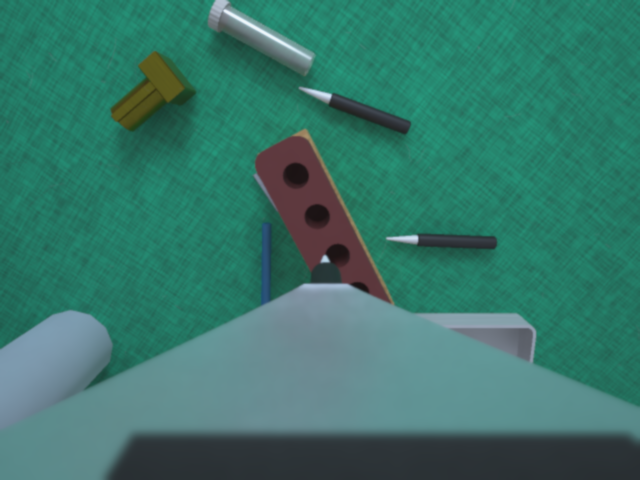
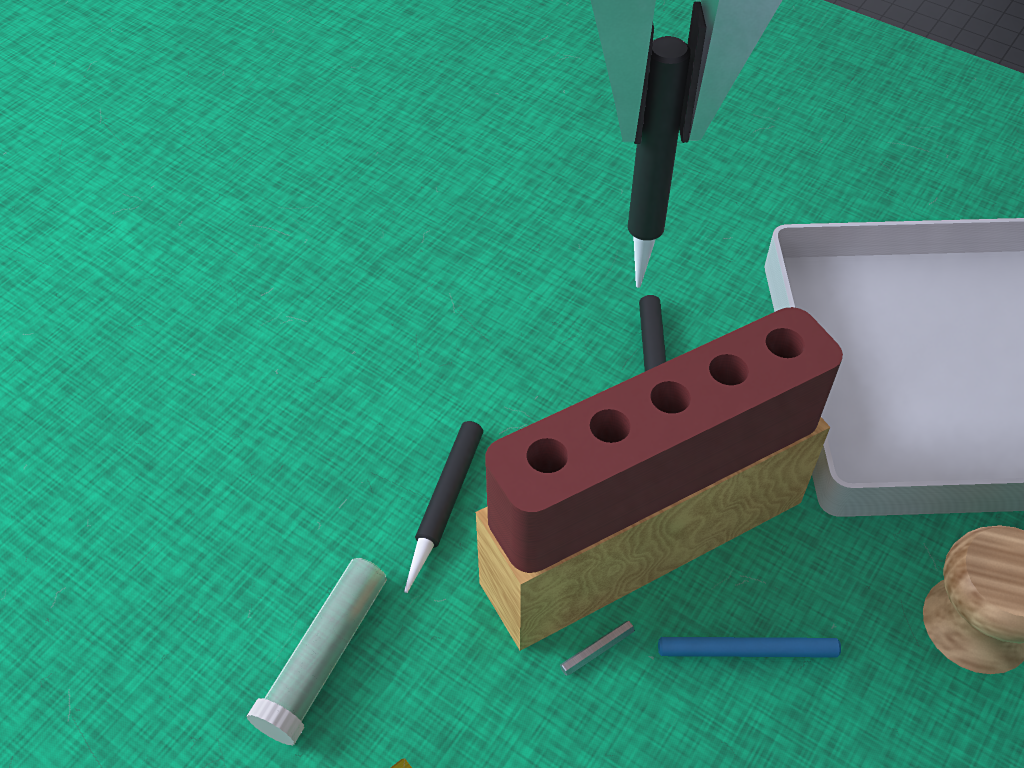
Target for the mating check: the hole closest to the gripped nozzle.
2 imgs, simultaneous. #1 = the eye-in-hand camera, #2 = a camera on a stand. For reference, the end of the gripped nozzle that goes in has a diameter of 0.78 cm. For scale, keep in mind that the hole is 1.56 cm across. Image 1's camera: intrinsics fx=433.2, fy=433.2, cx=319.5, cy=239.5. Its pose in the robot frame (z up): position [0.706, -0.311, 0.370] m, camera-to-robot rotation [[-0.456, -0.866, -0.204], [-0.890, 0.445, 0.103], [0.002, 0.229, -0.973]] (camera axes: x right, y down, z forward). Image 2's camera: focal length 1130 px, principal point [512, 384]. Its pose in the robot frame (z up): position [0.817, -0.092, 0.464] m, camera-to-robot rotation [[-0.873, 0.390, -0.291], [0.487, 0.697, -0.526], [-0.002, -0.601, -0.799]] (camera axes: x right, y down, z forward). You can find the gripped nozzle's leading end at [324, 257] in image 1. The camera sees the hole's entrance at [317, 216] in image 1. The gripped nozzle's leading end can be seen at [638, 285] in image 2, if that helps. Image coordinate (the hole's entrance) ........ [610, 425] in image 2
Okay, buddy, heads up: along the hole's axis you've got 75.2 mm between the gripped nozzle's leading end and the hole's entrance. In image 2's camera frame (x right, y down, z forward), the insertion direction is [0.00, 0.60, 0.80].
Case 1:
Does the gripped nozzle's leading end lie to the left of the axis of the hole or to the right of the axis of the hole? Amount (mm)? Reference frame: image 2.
Right, 3.8 mm
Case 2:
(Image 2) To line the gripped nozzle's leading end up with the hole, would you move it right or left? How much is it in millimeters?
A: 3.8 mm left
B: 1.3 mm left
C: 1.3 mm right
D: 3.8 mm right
A
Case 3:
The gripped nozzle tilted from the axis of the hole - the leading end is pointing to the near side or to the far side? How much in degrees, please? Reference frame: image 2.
0 degrees
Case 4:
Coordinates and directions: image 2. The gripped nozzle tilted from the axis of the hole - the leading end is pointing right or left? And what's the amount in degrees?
0 degrees
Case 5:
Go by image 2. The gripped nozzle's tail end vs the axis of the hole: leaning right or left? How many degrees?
0 degrees
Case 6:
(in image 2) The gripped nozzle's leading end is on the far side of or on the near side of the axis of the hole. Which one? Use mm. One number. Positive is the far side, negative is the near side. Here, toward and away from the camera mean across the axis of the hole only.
4.5
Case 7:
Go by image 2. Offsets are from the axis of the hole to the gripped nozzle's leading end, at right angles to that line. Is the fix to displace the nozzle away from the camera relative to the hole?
No
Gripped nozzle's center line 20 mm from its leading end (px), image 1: [325, 270]
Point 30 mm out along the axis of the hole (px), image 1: [316, 226]
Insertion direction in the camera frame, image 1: [0.00, -0.23, 0.97]
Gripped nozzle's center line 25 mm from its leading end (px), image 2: [645, 232]
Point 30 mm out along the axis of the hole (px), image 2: [615, 378]
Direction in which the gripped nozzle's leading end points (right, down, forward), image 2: [0.00, 0.60, 0.80]
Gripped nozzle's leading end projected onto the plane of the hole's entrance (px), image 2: [621, 417]
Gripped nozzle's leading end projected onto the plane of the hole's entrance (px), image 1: [323, 224]
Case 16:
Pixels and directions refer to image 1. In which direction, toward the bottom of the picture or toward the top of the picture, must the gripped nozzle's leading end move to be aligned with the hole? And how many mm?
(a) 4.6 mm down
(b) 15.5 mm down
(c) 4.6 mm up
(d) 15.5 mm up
c
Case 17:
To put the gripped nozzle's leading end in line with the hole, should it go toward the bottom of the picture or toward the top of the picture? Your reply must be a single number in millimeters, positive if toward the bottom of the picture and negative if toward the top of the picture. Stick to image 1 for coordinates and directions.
-4.6
